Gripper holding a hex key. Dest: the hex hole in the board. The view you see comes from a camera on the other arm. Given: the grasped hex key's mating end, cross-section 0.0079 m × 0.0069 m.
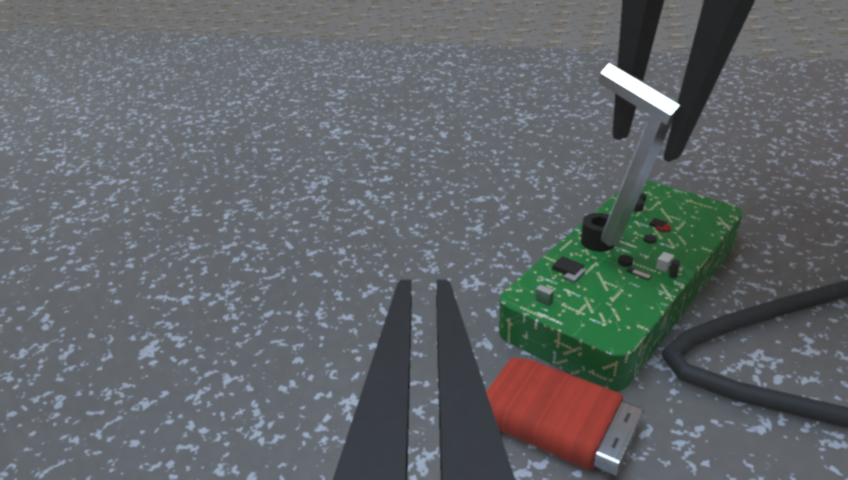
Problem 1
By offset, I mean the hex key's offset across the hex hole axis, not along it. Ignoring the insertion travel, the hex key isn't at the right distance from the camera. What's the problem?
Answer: It's too close to the camera.
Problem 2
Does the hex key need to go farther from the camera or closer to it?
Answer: Farther from the camera, by 17.6 mm.
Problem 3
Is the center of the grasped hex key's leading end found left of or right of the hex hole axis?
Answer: right
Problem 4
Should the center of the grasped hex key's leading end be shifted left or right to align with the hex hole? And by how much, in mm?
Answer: 4.7 mm left
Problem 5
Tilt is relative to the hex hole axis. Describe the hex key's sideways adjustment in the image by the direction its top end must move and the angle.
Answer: Left, 9.4°
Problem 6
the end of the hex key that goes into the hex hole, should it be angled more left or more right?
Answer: right
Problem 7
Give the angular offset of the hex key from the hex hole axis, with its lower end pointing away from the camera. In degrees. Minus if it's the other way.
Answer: 16.4
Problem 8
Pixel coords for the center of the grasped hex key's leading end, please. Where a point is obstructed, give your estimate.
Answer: (610, 239)
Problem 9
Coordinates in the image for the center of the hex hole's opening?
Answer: (600, 221)
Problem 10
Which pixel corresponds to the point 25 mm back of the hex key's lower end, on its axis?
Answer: (627, 196)
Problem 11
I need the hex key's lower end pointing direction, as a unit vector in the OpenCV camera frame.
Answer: [-0.03, 0.62, 0.78]
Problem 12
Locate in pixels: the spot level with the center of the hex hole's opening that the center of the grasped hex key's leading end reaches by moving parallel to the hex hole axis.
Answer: (609, 245)
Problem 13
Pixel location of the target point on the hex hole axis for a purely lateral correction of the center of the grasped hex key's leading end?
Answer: (601, 215)
